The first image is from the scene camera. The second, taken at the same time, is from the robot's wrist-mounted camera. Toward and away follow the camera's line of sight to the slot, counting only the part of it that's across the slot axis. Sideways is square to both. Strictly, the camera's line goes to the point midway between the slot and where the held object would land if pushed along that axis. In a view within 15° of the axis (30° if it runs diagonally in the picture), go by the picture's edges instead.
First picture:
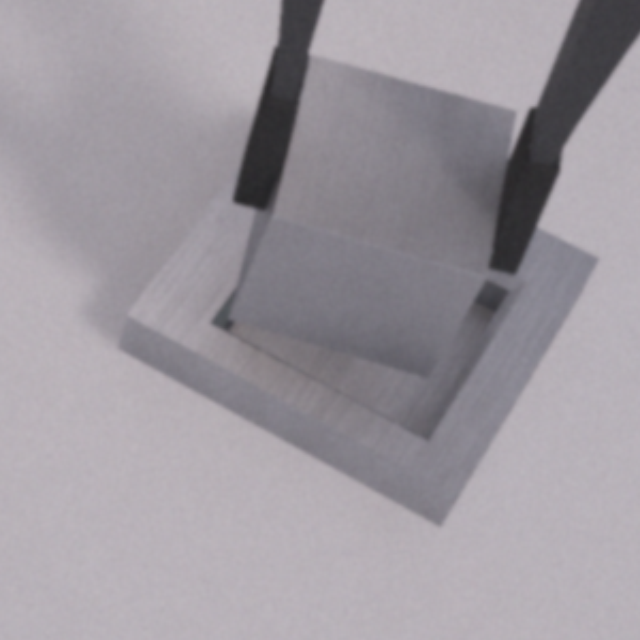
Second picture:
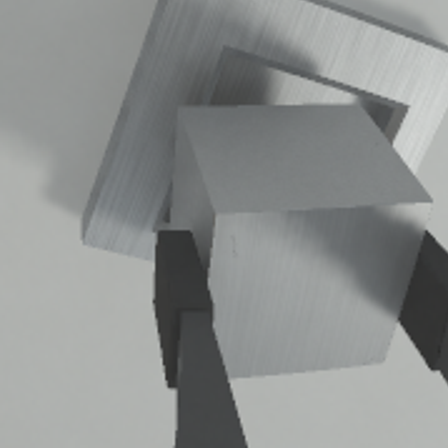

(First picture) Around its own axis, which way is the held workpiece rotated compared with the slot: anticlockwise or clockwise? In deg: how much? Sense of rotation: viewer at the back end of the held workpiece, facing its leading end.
anticlockwise, 17°
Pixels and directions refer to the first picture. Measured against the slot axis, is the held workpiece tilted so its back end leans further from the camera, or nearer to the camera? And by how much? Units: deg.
nearer, 5°
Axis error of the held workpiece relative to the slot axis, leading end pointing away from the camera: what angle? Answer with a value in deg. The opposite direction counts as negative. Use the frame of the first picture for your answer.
5
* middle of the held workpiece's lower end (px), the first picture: (345, 268)
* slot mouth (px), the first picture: (369, 302)
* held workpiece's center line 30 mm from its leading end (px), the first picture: (390, 175)
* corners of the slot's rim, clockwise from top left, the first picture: (320, 186), (512, 284), (422, 428), (224, 321)
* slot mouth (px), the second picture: (281, 169)
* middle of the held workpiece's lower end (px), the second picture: (260, 185)
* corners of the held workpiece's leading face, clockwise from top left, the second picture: (177, 106), (359, 103), (329, 252), (166, 261)
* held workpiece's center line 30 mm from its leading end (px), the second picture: (303, 282)
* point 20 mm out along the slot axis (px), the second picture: (307, 218)
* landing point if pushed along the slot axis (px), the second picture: (253, 168)
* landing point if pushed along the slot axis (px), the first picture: (335, 292)
